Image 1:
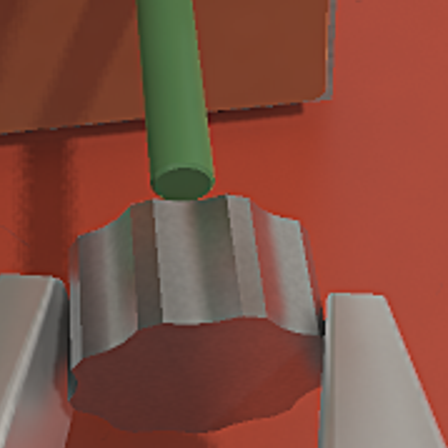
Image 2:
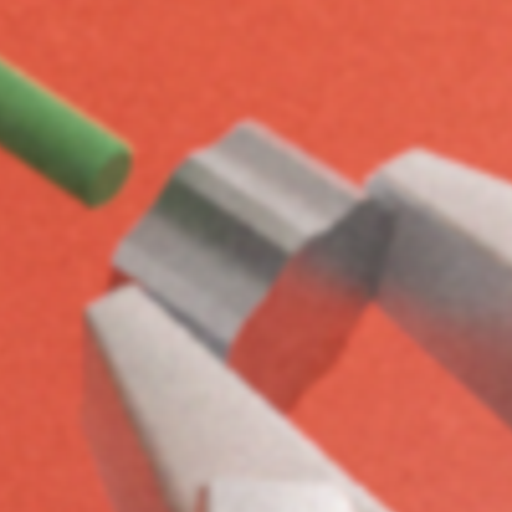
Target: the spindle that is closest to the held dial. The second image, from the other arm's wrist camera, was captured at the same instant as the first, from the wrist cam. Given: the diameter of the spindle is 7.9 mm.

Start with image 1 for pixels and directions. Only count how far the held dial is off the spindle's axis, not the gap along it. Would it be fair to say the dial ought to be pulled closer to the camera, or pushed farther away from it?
pulled
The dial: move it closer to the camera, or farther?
Closer
